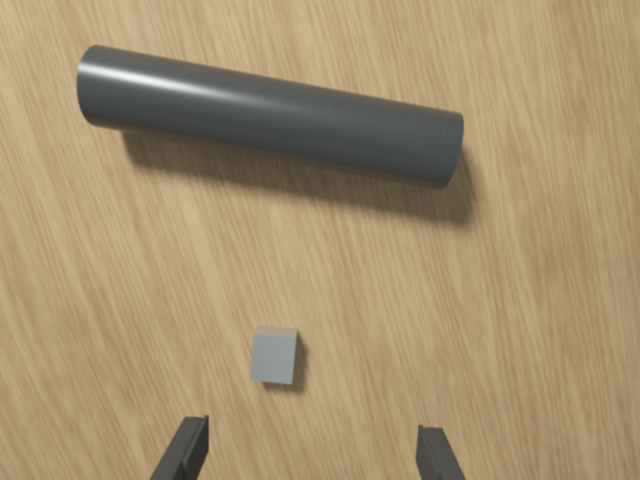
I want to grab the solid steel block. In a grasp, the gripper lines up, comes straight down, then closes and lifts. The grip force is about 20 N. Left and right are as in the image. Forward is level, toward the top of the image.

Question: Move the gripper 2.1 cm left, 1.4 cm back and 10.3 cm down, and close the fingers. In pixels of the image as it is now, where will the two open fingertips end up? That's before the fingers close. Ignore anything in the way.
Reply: [221, 341] and [337, 346]

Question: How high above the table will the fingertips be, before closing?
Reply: 0.5 cm

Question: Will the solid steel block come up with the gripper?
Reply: Yes.
